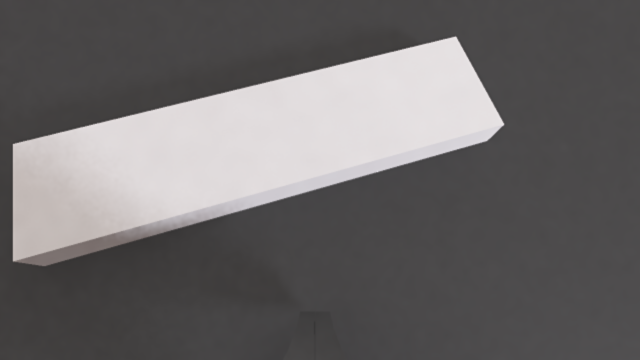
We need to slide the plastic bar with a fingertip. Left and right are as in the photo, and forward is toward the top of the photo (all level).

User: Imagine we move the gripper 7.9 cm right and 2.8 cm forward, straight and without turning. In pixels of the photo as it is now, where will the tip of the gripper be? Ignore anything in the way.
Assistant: (535, 235)

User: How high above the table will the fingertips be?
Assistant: 0.8 cm

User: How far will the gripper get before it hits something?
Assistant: All the way
